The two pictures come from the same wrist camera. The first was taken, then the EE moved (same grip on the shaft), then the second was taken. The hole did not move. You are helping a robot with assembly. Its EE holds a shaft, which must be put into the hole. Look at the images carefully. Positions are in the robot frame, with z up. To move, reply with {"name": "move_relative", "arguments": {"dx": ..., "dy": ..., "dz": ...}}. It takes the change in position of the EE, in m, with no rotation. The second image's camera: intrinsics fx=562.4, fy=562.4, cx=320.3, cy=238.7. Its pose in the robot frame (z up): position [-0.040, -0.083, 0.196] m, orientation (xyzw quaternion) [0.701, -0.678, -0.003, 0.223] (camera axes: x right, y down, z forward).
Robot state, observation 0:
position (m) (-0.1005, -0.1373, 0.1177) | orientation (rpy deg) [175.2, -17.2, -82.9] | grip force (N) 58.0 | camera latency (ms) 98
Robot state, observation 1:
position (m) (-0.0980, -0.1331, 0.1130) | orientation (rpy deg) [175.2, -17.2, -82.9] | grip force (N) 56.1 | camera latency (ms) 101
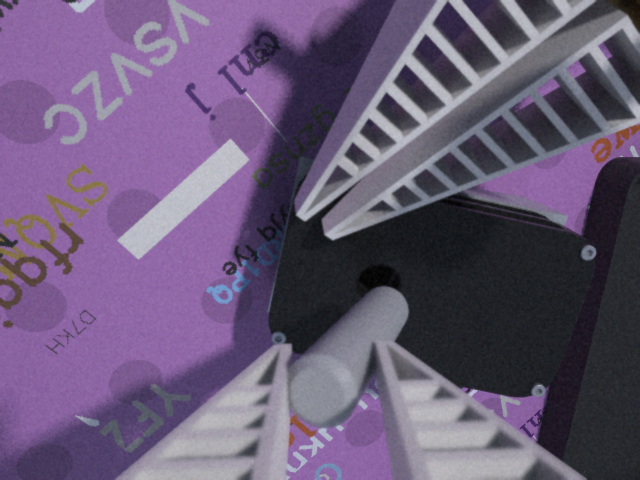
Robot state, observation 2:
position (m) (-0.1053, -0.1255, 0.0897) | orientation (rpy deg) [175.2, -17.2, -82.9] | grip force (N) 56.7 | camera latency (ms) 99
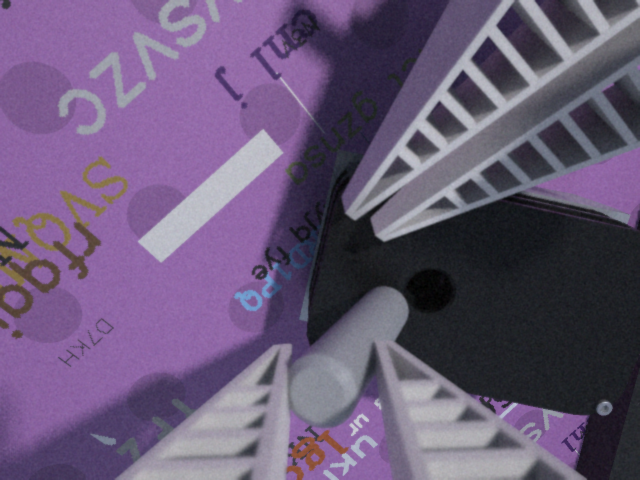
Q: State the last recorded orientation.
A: [175.2, -17.2, -82.9]
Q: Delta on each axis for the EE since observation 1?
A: (-0.0073, 0.0076, -0.0233)
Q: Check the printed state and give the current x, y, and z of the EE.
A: (-0.1053, -0.1255, 0.0897)
